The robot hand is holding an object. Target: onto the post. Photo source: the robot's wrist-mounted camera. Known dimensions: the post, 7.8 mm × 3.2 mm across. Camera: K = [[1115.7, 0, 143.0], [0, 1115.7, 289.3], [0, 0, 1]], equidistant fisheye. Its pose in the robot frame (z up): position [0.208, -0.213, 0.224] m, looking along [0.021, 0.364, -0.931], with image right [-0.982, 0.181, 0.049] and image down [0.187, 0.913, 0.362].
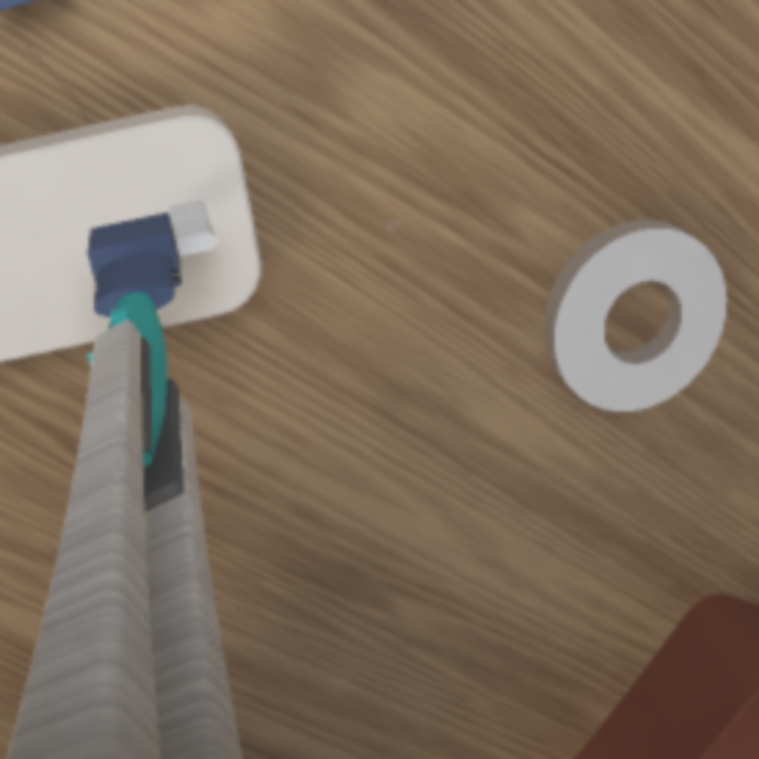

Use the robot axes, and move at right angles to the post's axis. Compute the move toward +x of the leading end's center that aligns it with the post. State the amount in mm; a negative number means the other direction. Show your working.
Move to the right ≈ 10.7 mm, along [-1.00, -0.02, 0.00]
Move away from the viewer ≈ 3.0 mm, along [-0.02, 1.00, 0.00]
x: 10.7 × -1.0 + 3.0 × -0.02 = -10.8 mm
Final answer: -10.8
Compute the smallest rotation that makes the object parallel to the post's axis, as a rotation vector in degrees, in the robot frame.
[4, -4, 0]
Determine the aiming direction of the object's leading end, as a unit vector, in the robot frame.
[-0.06, -0.07, -1.00]
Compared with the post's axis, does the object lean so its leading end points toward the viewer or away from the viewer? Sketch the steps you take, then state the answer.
If it were straight, the object would be seen about 19° from end-on
It's seen about 24° from end-on
Its rear end leans 24 - 19 = 5° away from the viewer, so its leading end points toward the viewer
Final answer: toward
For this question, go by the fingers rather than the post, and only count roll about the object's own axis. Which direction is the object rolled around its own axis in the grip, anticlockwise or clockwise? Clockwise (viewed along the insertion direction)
clockwise
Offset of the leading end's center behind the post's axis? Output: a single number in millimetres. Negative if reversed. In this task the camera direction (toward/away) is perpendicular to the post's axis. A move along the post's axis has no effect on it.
-3.0
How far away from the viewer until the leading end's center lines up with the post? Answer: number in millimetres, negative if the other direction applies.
3.0
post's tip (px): x=195, y=244
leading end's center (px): x=135, y=244
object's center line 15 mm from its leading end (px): x=134, y=280
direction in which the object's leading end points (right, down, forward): [0.00, -0.44, 0.90]
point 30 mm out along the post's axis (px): x=213, y=306
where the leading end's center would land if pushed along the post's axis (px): x=134, y=241
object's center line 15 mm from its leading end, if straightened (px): x=138, y=274
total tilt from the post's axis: 5 degrees
